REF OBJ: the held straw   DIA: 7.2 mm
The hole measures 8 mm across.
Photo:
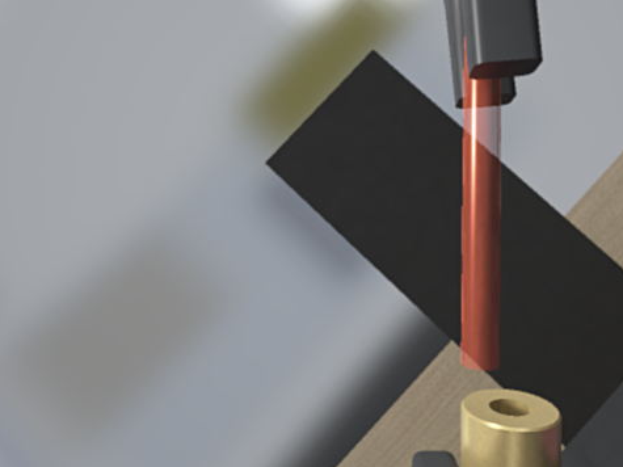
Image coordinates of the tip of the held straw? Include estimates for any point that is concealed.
(479, 364)

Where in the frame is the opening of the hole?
(509, 407)

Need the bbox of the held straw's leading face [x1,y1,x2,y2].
[461, 358, 498, 370]

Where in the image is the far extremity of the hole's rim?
(509, 399)

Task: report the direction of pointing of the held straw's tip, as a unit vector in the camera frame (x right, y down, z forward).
[-0.01, 1.00, -0.01]

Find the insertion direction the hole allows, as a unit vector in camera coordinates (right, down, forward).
[0.00, 1.00, 0.00]

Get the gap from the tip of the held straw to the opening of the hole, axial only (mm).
8.4

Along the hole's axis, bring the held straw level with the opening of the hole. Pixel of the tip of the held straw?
(479, 406)

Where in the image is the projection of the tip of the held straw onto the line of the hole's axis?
(509, 364)

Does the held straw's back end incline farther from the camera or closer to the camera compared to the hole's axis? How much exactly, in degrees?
1° farther

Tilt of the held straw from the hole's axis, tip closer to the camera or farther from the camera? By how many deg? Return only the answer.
1° closer

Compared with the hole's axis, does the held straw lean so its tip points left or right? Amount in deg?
0°
